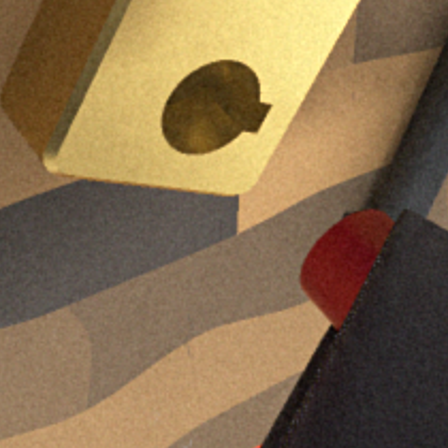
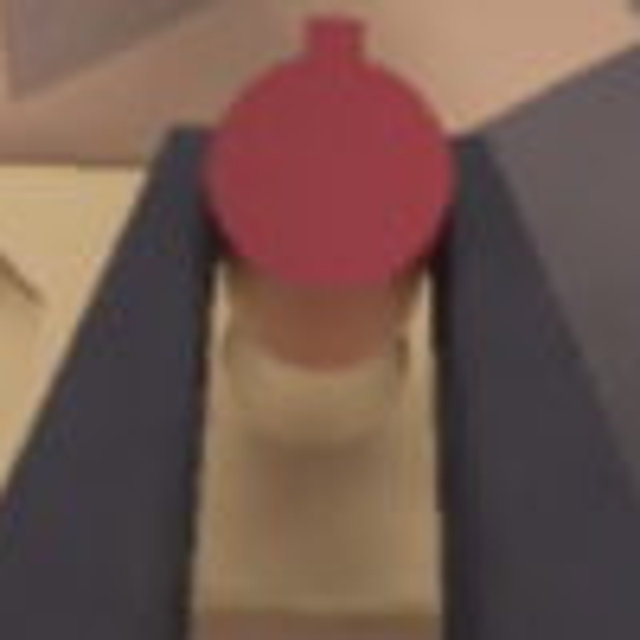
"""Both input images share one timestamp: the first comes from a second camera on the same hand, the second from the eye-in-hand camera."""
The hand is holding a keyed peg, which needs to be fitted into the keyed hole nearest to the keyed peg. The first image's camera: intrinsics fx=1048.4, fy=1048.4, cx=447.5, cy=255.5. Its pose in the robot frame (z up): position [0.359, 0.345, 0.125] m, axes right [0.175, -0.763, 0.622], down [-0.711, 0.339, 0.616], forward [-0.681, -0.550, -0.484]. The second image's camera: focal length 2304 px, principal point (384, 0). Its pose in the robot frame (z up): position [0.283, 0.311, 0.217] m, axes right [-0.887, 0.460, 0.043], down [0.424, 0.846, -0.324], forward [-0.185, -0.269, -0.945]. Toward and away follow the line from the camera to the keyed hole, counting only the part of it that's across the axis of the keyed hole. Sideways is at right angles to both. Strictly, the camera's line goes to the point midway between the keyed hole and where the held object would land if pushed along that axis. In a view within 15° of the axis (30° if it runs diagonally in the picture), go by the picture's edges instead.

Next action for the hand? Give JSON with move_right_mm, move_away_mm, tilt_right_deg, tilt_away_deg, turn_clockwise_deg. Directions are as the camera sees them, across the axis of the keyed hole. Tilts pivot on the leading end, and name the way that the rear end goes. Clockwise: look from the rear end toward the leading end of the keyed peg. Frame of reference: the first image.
{"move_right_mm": 0.2, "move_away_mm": 0.4, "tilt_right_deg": 0, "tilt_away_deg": 0, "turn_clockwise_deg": 0}
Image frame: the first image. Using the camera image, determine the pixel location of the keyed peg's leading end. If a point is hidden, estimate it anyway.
(347, 255)
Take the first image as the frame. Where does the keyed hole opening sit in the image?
(212, 108)
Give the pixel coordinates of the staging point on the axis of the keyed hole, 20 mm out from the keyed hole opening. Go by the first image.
(287, 188)
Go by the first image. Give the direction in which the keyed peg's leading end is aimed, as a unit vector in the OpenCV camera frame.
[-0.62, -0.61, 0.48]
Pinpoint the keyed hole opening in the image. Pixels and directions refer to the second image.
(315, 351)
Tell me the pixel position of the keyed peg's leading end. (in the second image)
(322, 271)
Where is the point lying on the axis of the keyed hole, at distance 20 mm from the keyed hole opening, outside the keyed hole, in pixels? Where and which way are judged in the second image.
(319, 306)
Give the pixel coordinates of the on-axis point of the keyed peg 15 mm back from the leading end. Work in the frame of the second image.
(326, 224)
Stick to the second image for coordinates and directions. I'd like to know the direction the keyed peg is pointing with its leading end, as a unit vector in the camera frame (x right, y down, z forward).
[-0.04, 0.32, 0.95]
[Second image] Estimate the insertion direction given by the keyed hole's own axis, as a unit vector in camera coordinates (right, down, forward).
[-0.04, 0.32, 0.95]
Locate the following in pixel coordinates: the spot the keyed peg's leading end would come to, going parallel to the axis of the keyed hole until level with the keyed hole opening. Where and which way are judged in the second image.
(315, 356)
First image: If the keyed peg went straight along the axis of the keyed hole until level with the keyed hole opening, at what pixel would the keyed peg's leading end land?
(209, 108)
